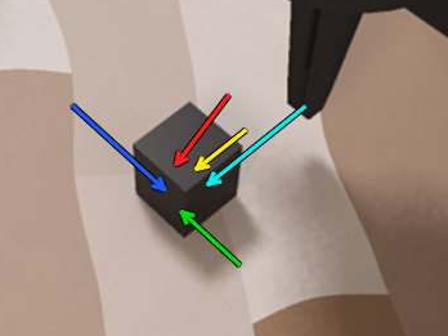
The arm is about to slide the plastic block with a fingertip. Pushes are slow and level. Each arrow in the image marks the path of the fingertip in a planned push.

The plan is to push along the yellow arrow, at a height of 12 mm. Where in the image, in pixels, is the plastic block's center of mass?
(186, 170)

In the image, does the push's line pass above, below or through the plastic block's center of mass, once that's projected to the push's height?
Through it

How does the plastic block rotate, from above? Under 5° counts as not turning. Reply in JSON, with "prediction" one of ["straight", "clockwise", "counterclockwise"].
{"prediction": "straight"}
